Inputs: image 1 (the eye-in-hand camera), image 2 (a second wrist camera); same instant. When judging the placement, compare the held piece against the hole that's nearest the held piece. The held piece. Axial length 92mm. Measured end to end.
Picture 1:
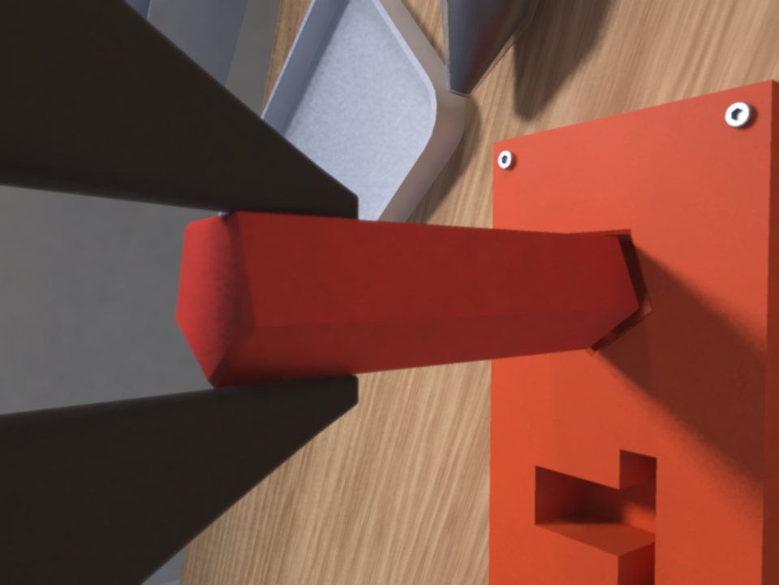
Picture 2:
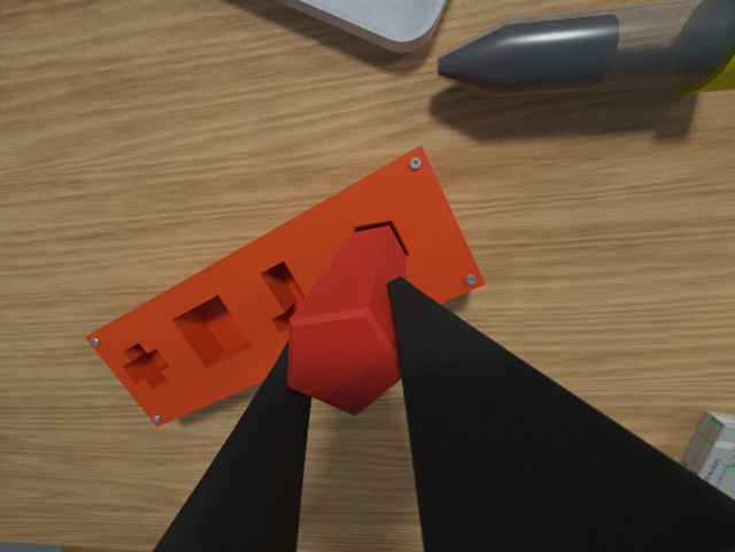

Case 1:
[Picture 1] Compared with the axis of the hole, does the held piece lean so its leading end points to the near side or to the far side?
Far side

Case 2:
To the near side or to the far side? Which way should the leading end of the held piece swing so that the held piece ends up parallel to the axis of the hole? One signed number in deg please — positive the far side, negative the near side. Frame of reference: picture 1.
-2
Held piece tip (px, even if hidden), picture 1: (589, 288)
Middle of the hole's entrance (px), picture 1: (593, 288)
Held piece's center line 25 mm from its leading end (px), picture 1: (516, 289)
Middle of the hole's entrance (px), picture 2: (377, 250)
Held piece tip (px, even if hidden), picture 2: (376, 251)
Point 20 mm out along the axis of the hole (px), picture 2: (373, 260)
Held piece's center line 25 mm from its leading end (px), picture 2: (371, 266)
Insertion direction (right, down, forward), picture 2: [0.11, -0.29, 0.95]
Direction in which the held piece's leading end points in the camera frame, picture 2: [0.11, -0.32, 0.94]
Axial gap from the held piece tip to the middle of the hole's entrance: 0.17 cm
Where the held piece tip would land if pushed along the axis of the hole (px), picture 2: (377, 250)
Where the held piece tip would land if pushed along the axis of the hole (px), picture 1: (593, 288)
